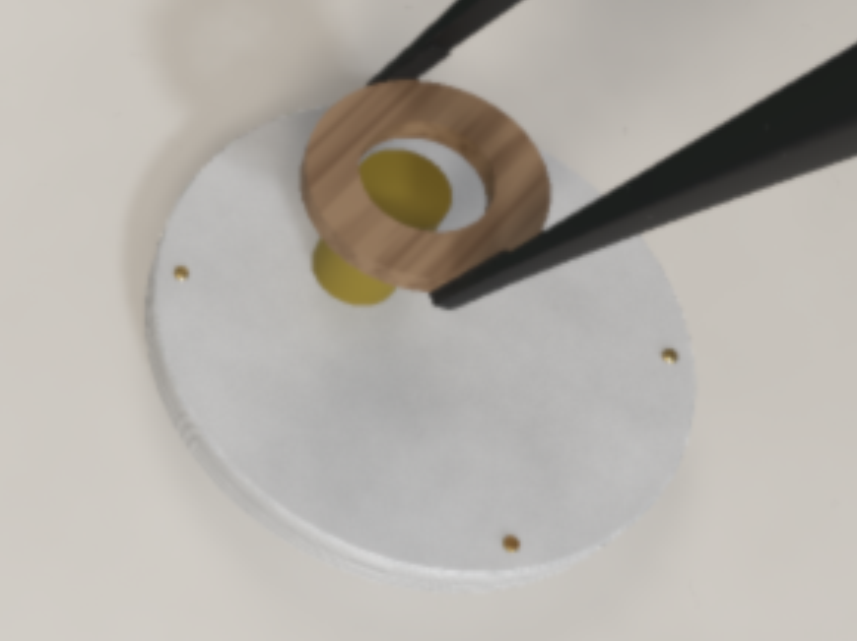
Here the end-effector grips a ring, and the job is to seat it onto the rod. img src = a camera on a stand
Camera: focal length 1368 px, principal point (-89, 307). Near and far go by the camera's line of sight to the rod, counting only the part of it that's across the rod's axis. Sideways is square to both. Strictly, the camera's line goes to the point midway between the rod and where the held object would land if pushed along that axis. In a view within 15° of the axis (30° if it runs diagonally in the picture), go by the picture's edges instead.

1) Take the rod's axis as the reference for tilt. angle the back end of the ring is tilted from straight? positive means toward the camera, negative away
+2.2°
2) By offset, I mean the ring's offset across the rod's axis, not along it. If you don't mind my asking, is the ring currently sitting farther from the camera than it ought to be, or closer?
closer
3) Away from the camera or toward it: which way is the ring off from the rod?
toward
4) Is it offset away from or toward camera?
Toward
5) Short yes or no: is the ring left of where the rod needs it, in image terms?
No
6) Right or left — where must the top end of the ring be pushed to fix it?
It must be pushed to the right.
